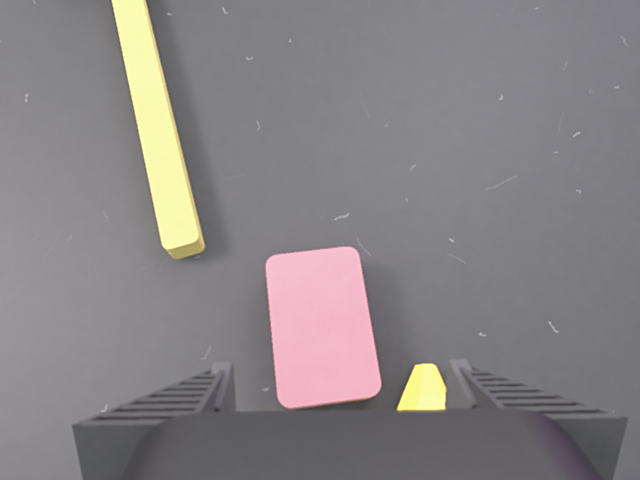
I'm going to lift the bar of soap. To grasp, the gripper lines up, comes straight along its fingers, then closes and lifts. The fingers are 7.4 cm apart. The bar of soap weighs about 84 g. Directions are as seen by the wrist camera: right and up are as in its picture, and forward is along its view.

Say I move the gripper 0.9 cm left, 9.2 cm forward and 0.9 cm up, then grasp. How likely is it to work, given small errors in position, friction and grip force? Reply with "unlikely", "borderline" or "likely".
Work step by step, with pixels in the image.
Open fingertips: [249, 316] and [383, 315]
Their height above the table: 1.9 cm
Way in: clear.
The fingers overlap it by 1.3 cm from their tips.
Width at the pads: 5.5 cm
Once gripped, the pads press on it about 10° from head-on.
Weight: about 84 g
Center of mass: [320, 326]
The pads can hold that.
Answer: likely

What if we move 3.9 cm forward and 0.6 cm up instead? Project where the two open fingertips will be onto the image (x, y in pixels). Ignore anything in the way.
[251, 343] and [421, 341]

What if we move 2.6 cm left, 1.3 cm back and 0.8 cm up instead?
[146, 375] and [376, 372]
